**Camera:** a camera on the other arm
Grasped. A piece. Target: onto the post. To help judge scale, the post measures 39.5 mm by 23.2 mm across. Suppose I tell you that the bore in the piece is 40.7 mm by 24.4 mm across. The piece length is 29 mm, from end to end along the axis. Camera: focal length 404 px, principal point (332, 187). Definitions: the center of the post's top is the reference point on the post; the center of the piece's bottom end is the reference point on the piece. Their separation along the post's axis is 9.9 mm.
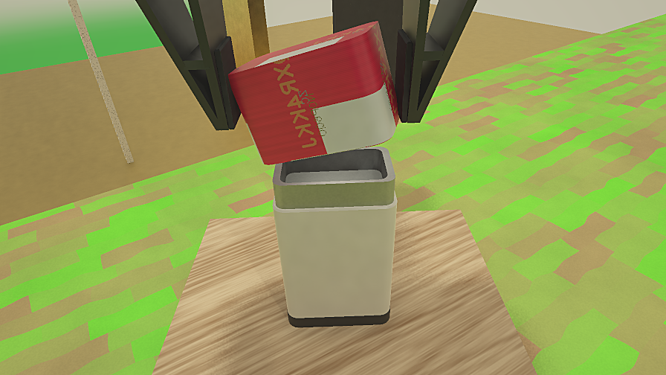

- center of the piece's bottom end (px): (331, 138)
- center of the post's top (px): (333, 164)
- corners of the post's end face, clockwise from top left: (278, 150), (387, 146), (397, 181), (271, 186)
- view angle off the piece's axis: 72 degrees
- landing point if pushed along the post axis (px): (332, 164)
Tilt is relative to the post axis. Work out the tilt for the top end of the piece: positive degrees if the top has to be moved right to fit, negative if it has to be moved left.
+15°
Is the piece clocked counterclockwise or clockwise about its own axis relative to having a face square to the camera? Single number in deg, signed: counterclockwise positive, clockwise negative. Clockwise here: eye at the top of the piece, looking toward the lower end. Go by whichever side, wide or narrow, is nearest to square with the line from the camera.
-22
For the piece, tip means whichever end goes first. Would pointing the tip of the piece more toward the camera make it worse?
Yes
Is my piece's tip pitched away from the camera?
No.
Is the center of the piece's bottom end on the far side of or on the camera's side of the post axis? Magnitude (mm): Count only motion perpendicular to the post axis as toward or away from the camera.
0 mm
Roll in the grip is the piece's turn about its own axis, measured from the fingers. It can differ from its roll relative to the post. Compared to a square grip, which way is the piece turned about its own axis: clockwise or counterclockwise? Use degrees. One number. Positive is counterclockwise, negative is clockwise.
-17
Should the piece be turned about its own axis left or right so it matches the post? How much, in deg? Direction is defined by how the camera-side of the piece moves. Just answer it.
right, 16 degrees
